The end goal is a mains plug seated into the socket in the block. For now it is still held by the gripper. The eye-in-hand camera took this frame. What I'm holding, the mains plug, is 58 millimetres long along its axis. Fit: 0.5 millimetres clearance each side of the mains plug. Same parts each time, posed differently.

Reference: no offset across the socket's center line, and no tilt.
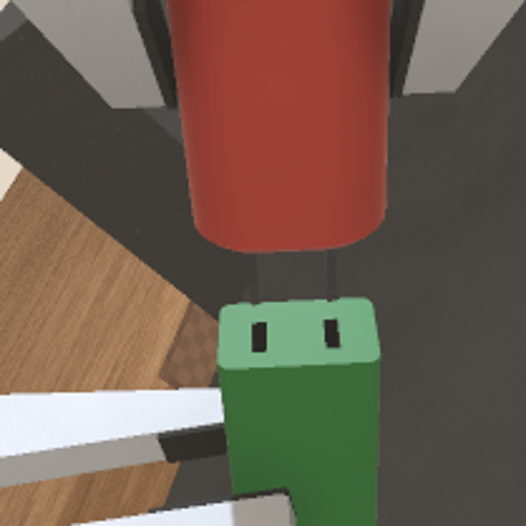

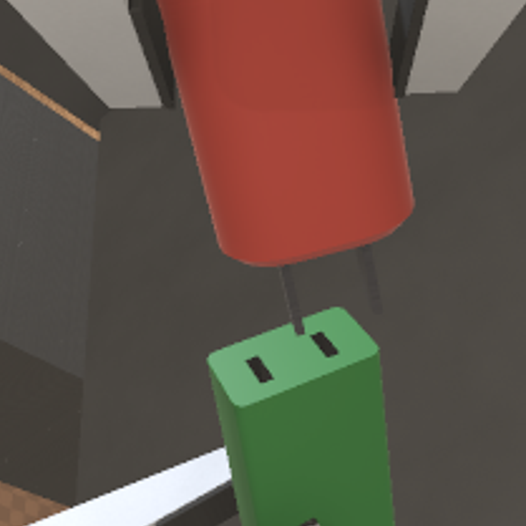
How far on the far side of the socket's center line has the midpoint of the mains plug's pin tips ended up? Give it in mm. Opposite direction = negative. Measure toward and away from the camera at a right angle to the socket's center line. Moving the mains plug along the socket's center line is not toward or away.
-8.9
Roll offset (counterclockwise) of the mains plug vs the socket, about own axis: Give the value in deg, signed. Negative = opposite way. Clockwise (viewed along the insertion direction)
-14
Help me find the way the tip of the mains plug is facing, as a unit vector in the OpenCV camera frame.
[0.20, 0.91, 0.37]

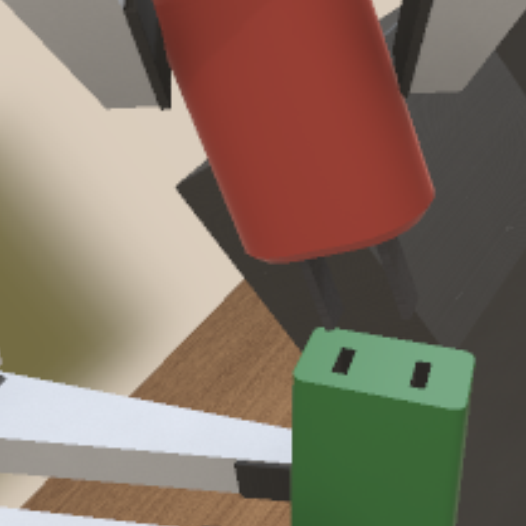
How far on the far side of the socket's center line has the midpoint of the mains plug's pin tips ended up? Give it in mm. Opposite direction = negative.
-2.1
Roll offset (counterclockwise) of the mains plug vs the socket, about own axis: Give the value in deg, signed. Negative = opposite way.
-1
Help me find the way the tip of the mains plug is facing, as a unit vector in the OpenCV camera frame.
[0.34, 0.89, 0.29]

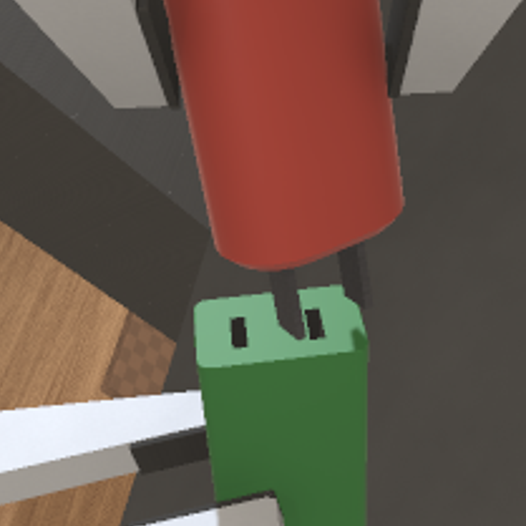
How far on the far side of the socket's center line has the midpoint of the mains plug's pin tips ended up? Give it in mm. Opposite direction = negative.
-2.8
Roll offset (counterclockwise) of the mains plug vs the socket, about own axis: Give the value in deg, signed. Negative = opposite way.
24
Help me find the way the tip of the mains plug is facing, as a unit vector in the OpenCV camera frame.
[0.16, 0.91, 0.37]

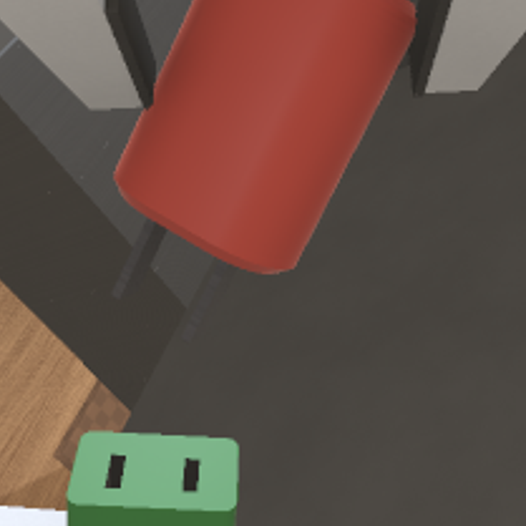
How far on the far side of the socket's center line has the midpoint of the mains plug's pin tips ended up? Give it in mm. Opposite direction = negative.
0.1
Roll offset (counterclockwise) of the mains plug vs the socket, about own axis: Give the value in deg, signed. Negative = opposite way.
-24
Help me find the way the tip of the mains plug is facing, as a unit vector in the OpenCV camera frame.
[-0.44, 0.88, 0.19]

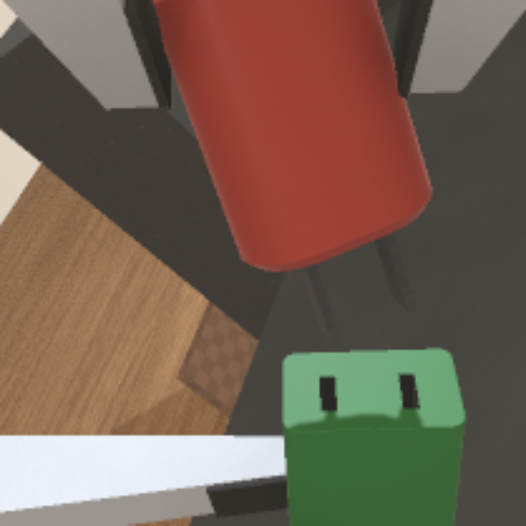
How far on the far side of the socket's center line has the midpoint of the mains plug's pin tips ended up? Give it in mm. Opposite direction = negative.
4.8
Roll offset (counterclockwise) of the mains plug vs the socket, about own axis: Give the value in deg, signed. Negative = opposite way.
18
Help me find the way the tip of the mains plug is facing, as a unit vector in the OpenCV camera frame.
[0.32, 0.91, 0.26]

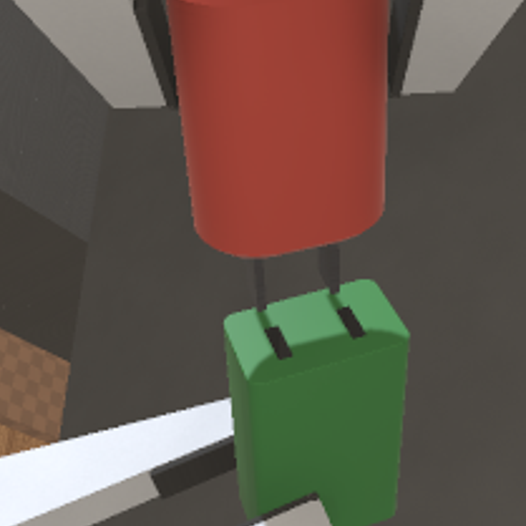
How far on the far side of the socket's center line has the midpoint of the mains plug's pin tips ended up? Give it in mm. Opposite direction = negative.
7.0
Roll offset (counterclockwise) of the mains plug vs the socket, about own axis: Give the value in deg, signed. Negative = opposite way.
-3
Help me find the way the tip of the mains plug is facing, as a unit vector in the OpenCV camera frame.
[0.04, 0.83, 0.55]

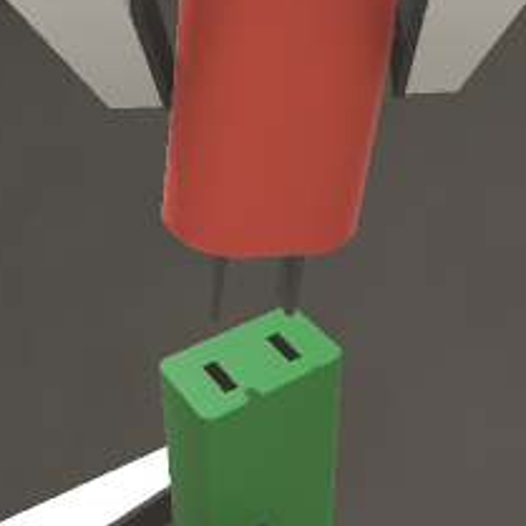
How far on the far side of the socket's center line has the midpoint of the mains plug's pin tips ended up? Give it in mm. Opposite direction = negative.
1.8
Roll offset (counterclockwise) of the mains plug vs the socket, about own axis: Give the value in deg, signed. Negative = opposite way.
-19
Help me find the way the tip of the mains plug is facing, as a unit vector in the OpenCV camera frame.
[-0.14, 0.89, 0.44]
